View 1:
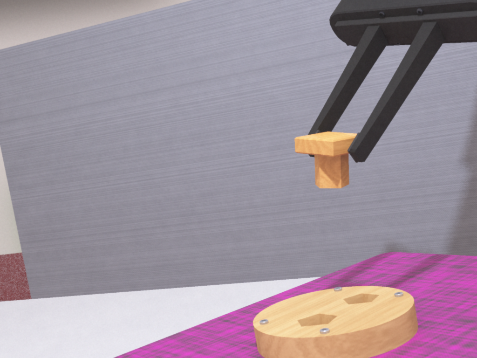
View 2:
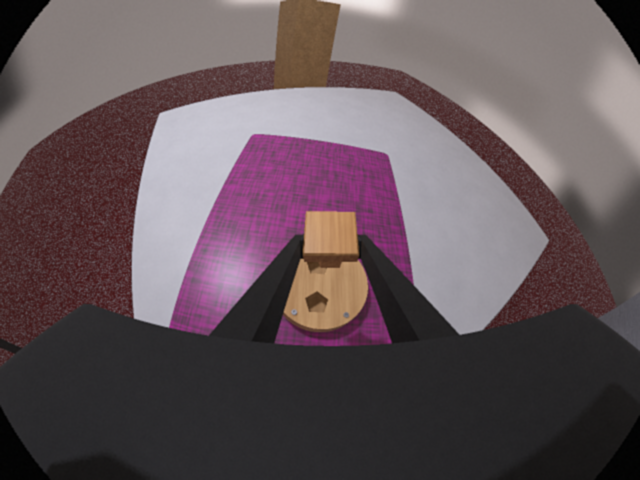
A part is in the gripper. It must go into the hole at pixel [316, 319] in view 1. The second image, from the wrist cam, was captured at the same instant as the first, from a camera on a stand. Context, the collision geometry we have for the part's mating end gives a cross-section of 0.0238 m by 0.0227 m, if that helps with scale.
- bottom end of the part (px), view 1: (331, 185)
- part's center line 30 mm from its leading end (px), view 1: (330, 143)
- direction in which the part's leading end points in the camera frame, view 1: [0.05, 0.98, 0.18]
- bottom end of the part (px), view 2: (330, 256)
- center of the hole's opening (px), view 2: (317, 264)
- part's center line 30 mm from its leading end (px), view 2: (330, 235)
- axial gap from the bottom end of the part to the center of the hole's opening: 85.4 mm
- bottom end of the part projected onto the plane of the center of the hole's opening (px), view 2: (317, 293)
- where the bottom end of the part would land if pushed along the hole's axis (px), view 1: (351, 302)
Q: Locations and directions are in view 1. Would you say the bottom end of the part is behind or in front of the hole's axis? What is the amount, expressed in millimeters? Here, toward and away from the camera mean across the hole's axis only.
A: behind, 27.2 mm
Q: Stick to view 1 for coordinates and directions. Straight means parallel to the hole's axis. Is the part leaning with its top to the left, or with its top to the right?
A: Top to the right
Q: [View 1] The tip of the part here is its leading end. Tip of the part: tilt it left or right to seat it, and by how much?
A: Right by 8°
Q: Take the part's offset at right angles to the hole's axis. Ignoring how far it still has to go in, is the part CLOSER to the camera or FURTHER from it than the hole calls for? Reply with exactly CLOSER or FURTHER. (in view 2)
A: CLOSER
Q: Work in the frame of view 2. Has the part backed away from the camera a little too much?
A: No
